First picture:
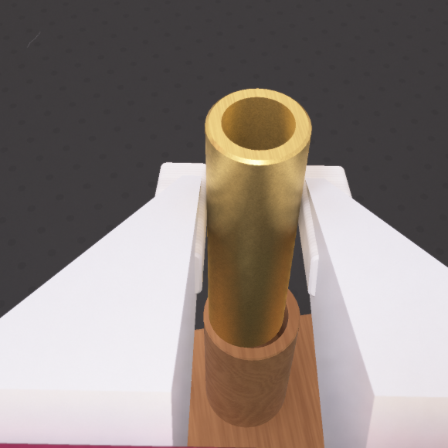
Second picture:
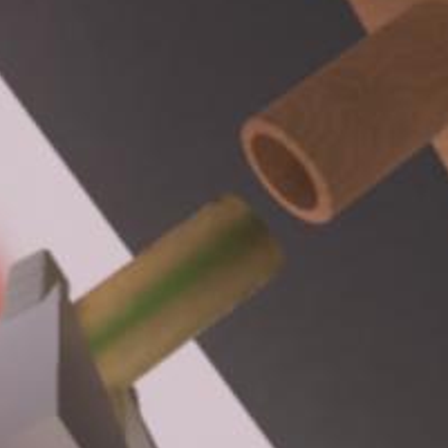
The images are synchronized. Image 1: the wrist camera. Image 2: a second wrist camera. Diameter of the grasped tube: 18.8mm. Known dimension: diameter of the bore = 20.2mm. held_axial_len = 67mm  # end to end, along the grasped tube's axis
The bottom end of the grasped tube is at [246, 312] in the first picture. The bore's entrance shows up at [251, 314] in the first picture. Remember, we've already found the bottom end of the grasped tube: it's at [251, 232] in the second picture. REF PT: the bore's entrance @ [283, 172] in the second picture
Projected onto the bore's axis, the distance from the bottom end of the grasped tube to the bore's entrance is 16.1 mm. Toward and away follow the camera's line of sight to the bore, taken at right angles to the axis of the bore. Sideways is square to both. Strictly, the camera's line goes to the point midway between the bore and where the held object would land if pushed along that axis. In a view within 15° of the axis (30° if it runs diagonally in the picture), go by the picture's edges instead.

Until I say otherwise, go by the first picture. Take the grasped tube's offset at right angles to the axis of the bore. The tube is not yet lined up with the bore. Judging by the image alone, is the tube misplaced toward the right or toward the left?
Toward the left
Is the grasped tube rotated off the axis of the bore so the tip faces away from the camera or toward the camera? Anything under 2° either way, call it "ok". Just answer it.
ok
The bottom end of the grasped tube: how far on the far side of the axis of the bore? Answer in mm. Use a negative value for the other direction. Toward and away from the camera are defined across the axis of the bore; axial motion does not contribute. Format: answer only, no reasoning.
-8.3
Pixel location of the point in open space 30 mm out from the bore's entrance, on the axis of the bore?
[256, 255]
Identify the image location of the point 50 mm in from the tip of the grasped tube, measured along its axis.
[254, 185]
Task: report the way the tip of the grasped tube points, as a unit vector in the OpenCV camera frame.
[-0.02, 0.65, 0.76]
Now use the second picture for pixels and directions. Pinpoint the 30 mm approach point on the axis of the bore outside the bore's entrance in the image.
[174, 253]
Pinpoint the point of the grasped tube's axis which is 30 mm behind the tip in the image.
[131, 320]
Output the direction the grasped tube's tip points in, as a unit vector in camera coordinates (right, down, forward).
[0.82, -0.54, 0.20]
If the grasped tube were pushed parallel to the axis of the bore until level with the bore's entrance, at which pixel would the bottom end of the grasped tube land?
[311, 187]
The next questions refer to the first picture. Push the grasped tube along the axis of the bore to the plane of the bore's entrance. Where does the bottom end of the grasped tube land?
[244, 341]
